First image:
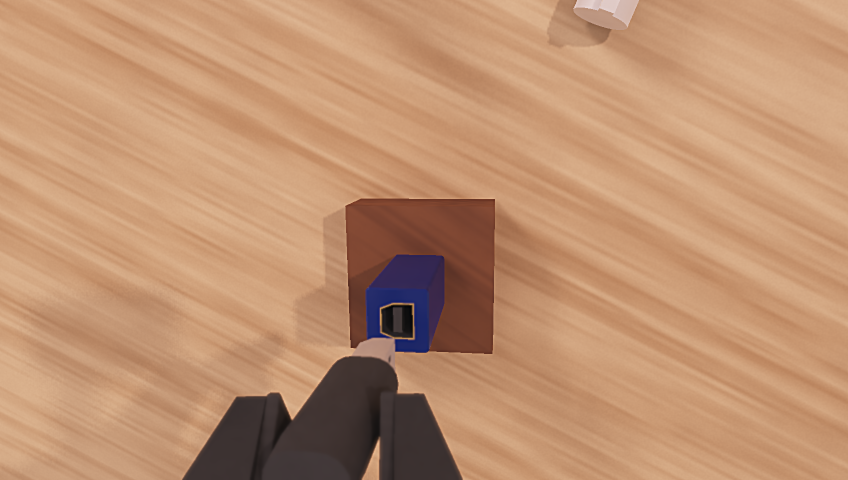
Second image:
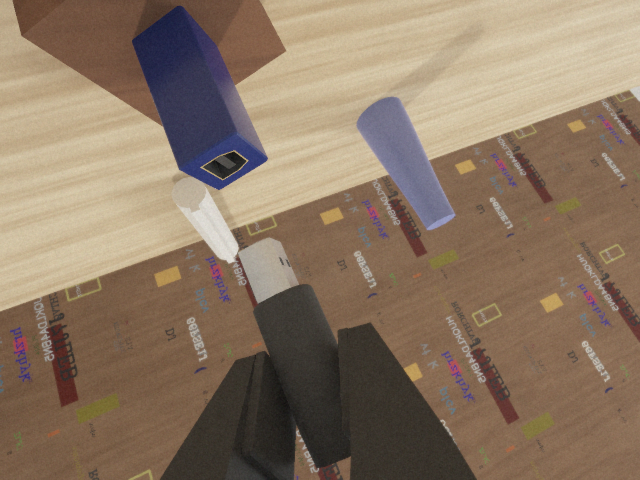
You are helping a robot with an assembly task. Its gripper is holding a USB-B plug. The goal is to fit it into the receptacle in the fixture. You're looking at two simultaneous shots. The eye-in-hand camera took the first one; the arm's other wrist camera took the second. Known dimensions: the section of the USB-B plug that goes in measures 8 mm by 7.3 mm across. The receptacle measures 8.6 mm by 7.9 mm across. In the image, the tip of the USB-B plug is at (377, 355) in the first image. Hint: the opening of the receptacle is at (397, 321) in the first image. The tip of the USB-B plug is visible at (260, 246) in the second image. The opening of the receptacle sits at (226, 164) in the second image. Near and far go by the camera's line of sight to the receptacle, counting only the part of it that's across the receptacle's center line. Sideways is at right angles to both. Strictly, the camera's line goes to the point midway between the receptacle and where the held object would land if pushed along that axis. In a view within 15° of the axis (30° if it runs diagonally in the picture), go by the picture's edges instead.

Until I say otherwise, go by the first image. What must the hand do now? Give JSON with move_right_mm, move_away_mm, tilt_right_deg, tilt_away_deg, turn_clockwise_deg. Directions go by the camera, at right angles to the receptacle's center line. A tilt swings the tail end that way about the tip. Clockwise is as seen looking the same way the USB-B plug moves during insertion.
{"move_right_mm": 0.0, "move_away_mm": 0.0, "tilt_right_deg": 0, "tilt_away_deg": 0, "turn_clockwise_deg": 0}
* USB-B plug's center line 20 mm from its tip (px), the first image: (352, 401)
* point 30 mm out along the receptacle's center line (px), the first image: (368, 372)
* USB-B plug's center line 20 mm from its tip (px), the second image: (296, 333)
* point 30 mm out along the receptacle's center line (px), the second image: (274, 280)
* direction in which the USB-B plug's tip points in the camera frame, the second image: [-0.41, -0.87, 0.29]
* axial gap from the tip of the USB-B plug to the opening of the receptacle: 21.9 mm
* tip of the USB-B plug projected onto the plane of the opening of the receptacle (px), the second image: (226, 164)
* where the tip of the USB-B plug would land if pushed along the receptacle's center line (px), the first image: (397, 321)
